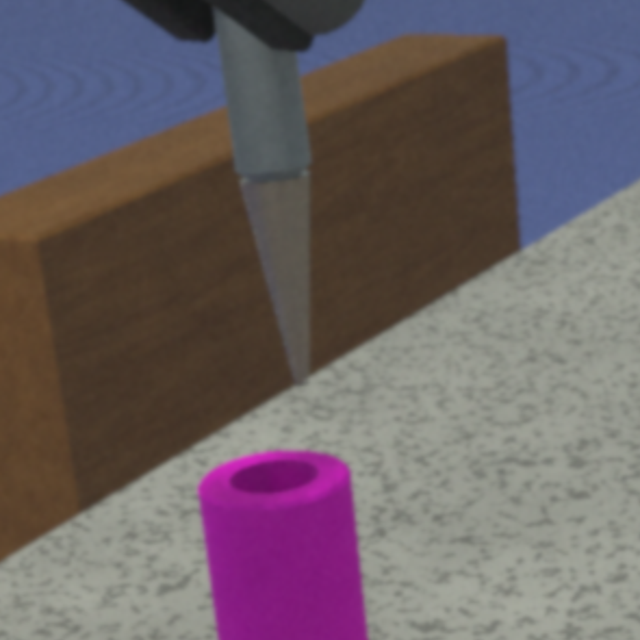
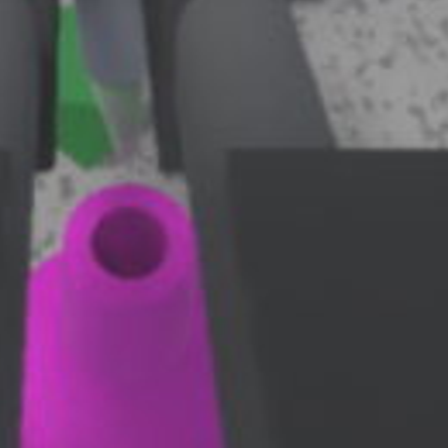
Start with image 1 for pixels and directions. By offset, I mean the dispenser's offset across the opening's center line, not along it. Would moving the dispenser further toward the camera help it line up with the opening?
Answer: Yes
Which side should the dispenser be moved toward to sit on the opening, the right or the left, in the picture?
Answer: left
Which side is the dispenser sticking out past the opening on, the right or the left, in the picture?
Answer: right
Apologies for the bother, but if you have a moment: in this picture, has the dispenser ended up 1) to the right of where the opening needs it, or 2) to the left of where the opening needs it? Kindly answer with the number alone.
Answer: 1
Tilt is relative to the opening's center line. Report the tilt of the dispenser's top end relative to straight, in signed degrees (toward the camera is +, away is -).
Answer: -5°
